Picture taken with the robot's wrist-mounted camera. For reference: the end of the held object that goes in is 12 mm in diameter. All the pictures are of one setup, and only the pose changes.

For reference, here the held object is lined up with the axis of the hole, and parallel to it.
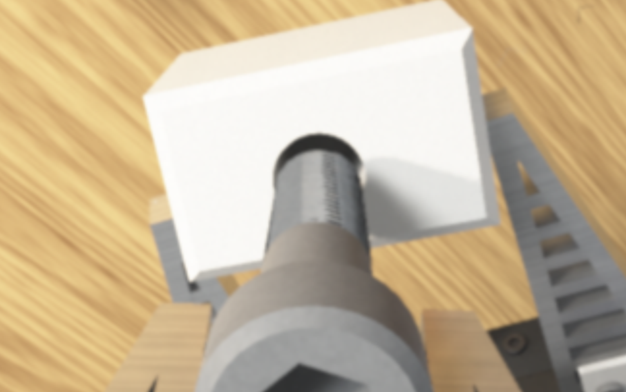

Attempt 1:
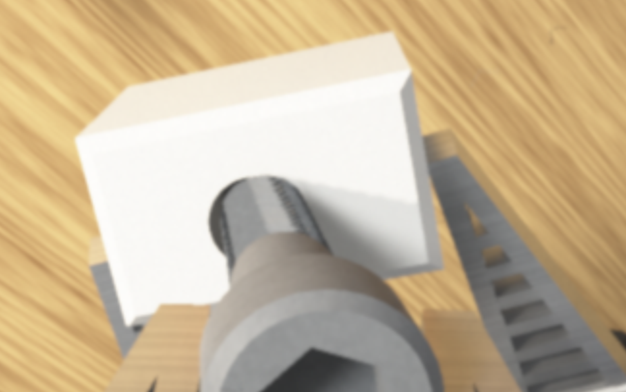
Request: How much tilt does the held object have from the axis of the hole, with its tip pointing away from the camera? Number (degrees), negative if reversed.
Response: 5

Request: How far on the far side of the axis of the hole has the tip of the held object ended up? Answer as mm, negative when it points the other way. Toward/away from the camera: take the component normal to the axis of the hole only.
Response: -1.4

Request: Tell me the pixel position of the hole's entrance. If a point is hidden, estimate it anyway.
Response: [256, 223]

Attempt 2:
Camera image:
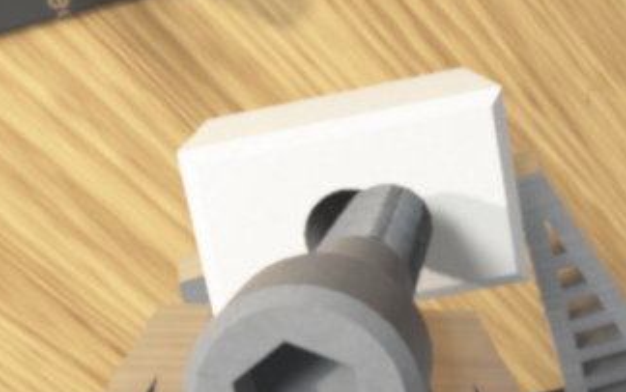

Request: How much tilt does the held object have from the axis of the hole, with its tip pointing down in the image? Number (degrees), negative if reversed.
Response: 0

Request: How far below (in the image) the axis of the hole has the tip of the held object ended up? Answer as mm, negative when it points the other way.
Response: -2.7

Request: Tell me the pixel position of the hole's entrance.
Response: [350, 233]
